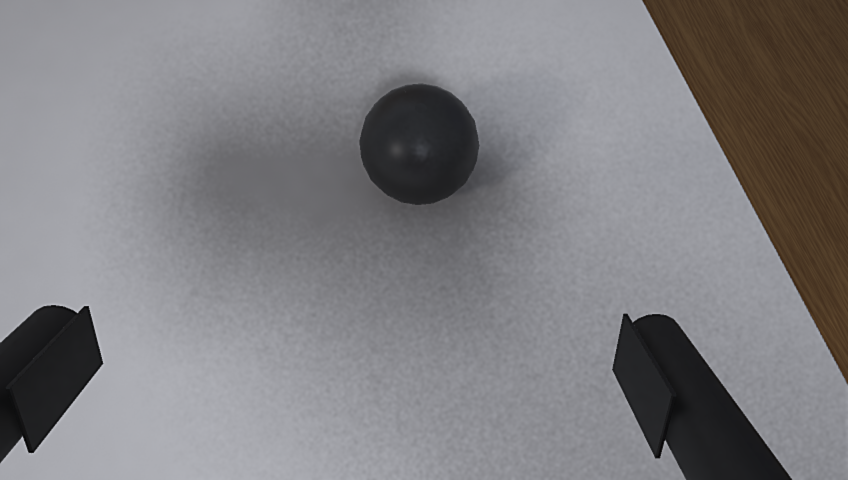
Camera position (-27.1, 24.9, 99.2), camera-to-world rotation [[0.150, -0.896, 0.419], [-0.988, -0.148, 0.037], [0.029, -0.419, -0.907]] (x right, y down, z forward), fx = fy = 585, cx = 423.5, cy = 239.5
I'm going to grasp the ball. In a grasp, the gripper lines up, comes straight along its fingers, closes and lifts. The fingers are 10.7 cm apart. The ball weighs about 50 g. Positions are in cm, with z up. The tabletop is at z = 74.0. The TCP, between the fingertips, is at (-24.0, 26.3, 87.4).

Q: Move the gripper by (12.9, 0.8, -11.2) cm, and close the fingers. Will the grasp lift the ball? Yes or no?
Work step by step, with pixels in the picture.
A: Open fingertips: (300, 134) and (526, 139)
Their height above the table: 2.1 cm
Way in: clear.
The fingers overlap it by 3.7 cm from their tips.
Width at the pads: 5.3 cm
Once gripped, the pads press on it head-on.
Weight: about 50 g
Center of mass: (419, 145)
The pads can hold that.
Answer: Yes
